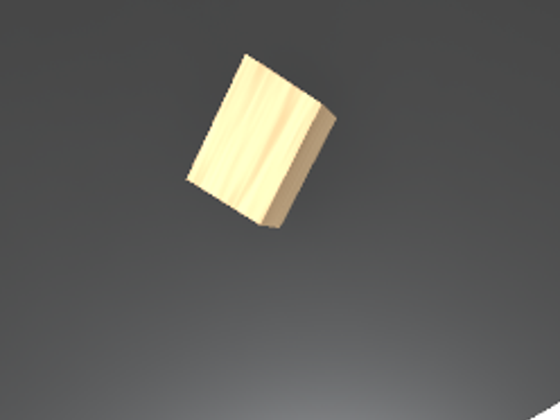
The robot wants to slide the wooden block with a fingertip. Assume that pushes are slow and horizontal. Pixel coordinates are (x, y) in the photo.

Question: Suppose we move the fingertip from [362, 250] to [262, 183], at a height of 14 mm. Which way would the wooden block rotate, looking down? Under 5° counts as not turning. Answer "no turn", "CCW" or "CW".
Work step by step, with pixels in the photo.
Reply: In the photo, it goes mostly left.
The center of mass is at [263, 147].
The push's line passes below the center of mass.
Pushing left, below the center of mass, turns it clockwise.
Answer: CW
